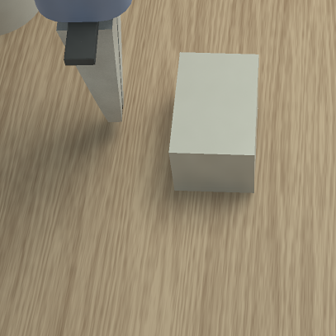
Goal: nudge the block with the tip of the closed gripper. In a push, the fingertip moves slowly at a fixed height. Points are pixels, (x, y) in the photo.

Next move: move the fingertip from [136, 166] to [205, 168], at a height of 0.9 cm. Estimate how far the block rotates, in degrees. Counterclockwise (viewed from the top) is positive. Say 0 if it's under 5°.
23

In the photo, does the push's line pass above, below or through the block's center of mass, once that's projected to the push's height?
Below it

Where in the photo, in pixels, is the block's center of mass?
[216, 122]

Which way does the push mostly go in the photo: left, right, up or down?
right
